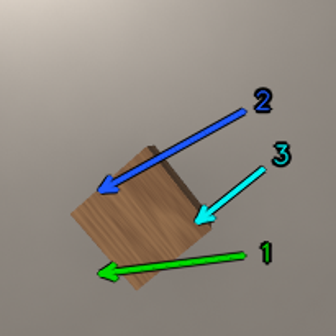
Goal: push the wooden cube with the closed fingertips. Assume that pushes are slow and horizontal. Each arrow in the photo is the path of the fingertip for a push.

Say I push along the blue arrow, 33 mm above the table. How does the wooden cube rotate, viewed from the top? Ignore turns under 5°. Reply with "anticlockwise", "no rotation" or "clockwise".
anticlockwise

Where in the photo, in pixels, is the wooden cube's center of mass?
(145, 215)

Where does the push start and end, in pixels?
From (243, 111) to (101, 190)
